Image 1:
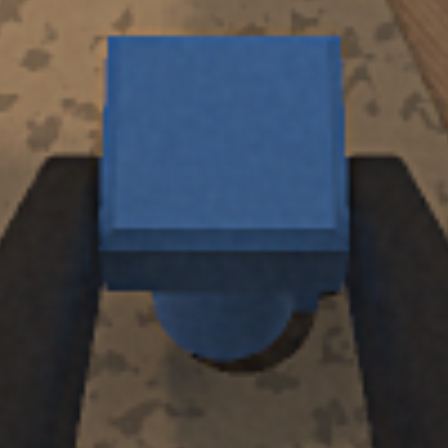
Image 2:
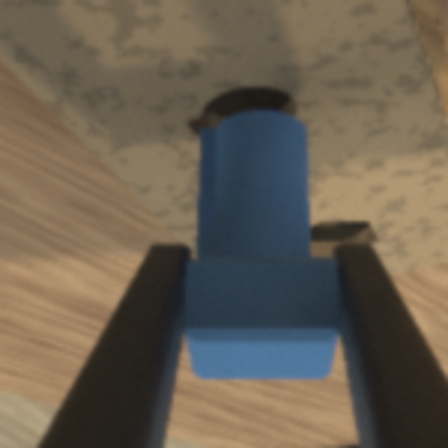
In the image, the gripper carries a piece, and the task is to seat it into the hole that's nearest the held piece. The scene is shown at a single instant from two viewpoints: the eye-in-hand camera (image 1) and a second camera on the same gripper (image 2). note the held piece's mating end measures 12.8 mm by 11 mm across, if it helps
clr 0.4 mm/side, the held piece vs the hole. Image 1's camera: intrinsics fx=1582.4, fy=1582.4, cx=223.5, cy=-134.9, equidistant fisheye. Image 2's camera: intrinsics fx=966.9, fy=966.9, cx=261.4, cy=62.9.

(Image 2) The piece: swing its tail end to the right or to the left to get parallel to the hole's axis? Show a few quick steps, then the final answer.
Tip at (261, 133)
20 mm back along its center line: (261, 294)
If it were straight, that would be at (281, 291)
The difference has a component of 19.8 px to the left
At about 9.23 px/mm, that's 19.8 / 9.23 = 2.1 mm
Its tail end leans asin(2.1 / 20) = 6° that way, so its tip points to the right
Answer: right
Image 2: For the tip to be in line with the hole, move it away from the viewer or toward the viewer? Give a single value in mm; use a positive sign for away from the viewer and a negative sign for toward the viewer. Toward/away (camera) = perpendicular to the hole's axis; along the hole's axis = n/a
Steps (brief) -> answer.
Image 2: tip at (261, 133), hole at (249, 113)
Image 1: tip at (223, 294), hole at (243, 304)
Let g be the gap along the axis, d the offset away from image 2's camera, and s the offset to the right in image 2
s ≈ 1.2 mm
In image 2 it looks 2.6 mm out along the axis: 0.85 g + 0.53 d = 2.6
In image 1 it looks 1.1 mm out along the axis: 0.35 g + 0.92 d + 0.18 s = 1.1
Solving: g = 3.2 mm, d = -0.3 mm
Answer: 0.3
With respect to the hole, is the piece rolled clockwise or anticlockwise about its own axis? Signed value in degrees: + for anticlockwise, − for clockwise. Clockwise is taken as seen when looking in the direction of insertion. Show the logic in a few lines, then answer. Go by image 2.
Across its tip, its midline runs from (208, 133) to (315, 133)
Matched to the hole, that would run from (212, 141) to (313, 125)
So it's rolled about 18° clockwise
Answer: -18
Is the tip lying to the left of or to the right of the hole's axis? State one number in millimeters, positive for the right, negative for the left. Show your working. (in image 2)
Tip at (261, 133), hole at (249, 113)
Gap along the axis ≈ 3.3 mm
Pushed straight in, it lands at (259, 111)
Its miss has a component of 10.1 px to the right
Scale that way ≈ 8.19 px/mm
Offset = 10.1 / 8.19 = 1.2 mm
Answer: 1.2
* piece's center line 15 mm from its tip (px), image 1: (223, 214)
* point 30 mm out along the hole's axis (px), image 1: (198, 142)
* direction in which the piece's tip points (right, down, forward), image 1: [0.00, 0.61, 0.79]
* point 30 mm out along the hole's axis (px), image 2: (277, 355)
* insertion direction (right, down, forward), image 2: [-0.11, -0.81, 0.57]
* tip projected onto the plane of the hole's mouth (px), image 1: (228, 308)
